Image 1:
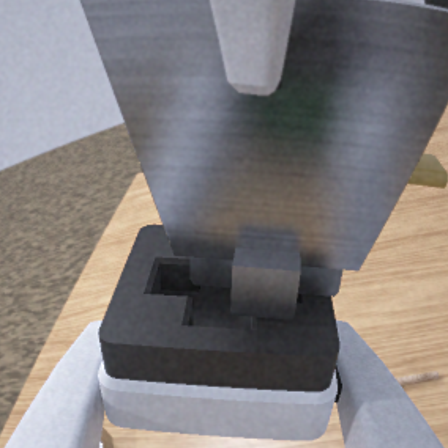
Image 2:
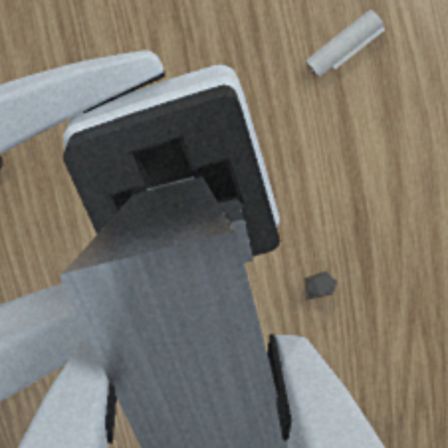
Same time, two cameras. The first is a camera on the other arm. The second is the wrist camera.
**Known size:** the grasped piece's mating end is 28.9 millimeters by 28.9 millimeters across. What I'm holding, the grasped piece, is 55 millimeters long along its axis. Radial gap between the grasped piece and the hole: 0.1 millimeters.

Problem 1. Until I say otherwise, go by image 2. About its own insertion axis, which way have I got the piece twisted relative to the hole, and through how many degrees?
Clockwise, through 2.8 degrees.
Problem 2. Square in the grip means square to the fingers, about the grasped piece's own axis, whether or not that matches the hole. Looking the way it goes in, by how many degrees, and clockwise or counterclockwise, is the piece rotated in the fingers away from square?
It's rotated 15.4° counterclockwise away from square.
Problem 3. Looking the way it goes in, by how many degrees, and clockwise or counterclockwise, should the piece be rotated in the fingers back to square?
It should be rotated 15.4° clockwise back to square.
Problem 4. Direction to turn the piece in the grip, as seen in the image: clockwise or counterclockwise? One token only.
clockwise
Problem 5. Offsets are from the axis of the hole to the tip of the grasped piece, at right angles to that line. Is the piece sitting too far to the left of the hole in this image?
No
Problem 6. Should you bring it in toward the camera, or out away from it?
In toward the camera
